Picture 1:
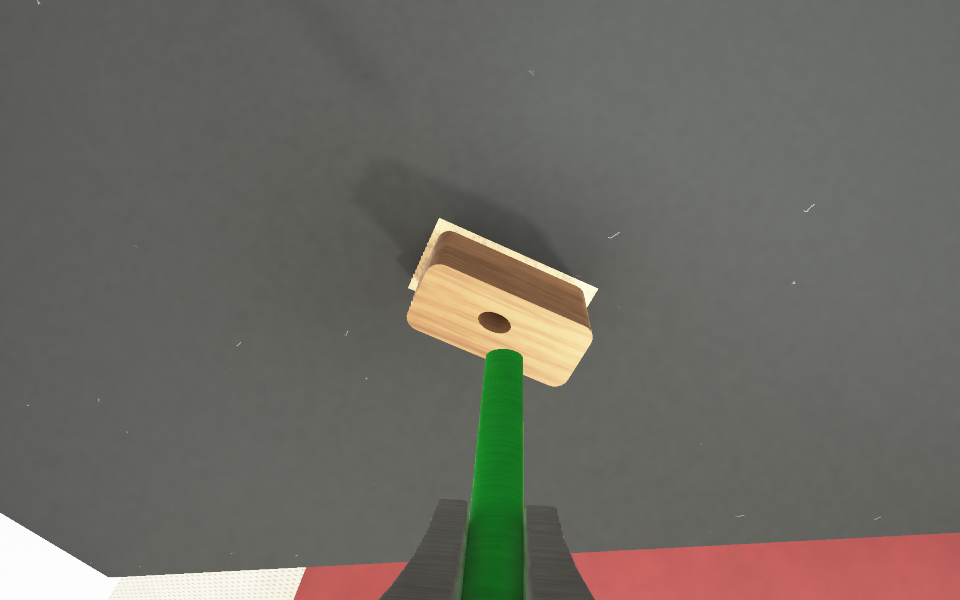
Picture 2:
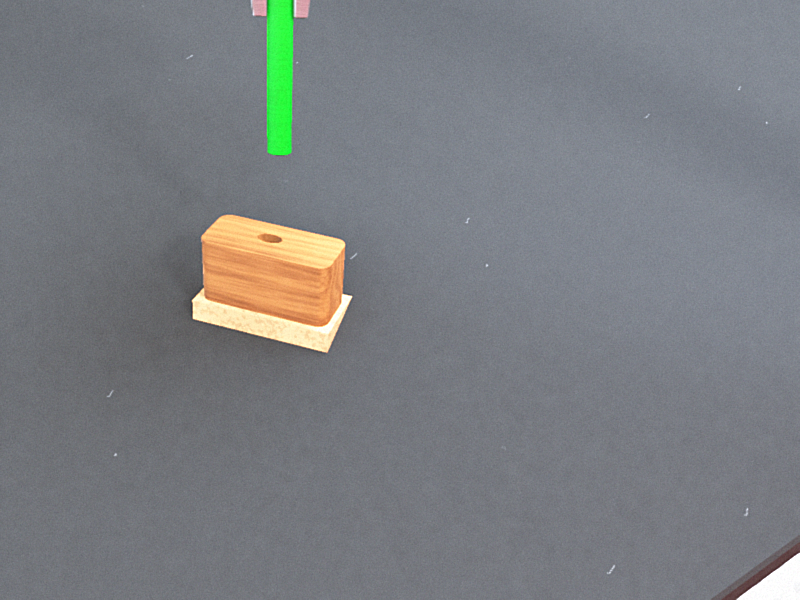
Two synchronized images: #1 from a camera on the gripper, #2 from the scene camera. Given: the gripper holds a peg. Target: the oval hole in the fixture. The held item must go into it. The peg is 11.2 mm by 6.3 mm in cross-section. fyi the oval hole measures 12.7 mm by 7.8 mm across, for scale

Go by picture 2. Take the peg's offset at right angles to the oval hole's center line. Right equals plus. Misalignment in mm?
4.3 mm

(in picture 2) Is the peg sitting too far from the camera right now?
Yes

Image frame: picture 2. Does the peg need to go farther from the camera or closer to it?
Closer to the camera, by 10.6 mm.

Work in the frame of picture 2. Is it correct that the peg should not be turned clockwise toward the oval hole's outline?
No

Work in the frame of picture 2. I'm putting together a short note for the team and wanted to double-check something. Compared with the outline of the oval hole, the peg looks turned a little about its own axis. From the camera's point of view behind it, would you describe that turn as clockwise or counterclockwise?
Counterclockwise
